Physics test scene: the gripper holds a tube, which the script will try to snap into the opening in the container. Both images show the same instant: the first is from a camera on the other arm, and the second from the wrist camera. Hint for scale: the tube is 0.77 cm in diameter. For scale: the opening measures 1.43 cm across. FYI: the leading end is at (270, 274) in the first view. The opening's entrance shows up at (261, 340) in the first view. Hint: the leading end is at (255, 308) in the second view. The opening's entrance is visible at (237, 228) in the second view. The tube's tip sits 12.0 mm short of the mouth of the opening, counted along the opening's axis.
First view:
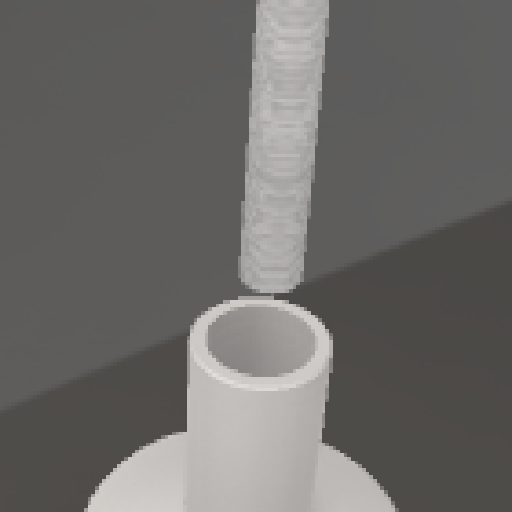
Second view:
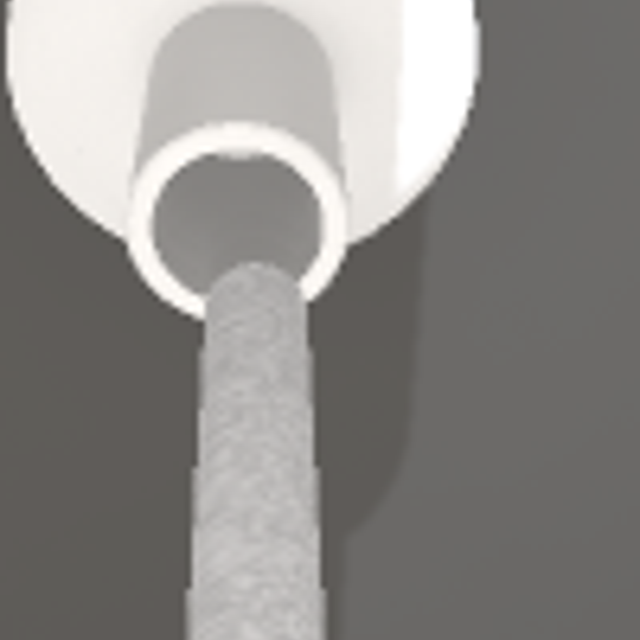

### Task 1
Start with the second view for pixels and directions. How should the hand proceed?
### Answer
It's lined up and straight, so guide it straight in.
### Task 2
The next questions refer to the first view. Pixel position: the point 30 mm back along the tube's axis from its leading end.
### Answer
(288, 56)
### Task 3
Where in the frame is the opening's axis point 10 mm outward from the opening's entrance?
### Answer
(266, 278)
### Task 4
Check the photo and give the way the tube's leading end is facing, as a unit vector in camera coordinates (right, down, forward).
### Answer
[-0.05, 0.69, 0.72]
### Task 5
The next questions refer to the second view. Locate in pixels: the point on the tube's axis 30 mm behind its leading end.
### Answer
(255, 554)
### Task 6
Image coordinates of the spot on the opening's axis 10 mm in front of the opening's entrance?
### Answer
(236, 286)
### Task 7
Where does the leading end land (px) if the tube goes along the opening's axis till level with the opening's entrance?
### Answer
(255, 236)
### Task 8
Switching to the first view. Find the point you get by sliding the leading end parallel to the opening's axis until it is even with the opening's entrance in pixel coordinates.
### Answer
(264, 348)
